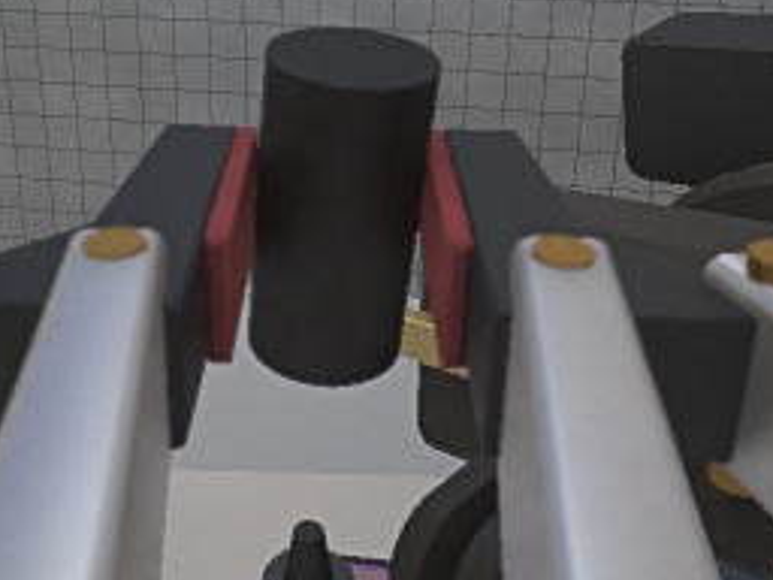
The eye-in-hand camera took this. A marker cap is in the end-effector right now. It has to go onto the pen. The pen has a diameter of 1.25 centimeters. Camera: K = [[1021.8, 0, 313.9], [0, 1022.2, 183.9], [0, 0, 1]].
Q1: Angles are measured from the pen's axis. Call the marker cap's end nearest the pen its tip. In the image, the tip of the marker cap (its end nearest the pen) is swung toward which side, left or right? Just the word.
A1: left
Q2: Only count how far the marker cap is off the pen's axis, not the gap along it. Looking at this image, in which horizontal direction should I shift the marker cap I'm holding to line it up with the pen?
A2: To the left.
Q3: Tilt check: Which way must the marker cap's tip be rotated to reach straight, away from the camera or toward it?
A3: The tip must be rotated 5° toward the camera.
